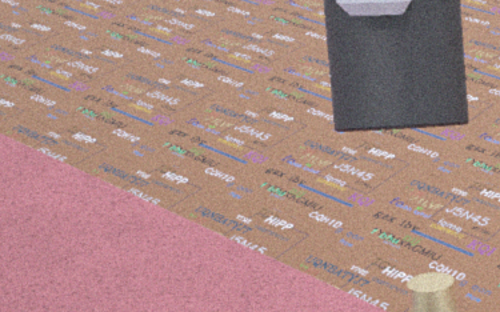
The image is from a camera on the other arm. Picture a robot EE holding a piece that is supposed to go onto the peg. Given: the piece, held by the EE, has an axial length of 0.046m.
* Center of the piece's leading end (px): [402, 128]
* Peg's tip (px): [430, 282]
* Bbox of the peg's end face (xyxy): [407, 272, 454, 292]
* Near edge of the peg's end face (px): [431, 291]
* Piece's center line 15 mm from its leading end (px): [394, 19]
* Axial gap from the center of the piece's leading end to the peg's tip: 23.9 mm
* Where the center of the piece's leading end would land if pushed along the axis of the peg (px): [419, 282]

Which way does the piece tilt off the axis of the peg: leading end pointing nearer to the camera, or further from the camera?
Nearer

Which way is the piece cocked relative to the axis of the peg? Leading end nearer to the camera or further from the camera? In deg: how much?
Nearer, 16°

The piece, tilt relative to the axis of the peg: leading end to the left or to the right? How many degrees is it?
Left, 1°

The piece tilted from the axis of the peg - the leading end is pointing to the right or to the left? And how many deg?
Left, 1°

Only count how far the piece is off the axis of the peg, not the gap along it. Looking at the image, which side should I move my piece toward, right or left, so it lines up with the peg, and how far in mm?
Right, 1.7 mm

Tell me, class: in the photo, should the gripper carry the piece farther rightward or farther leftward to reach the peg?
It should carry it farther rightward.
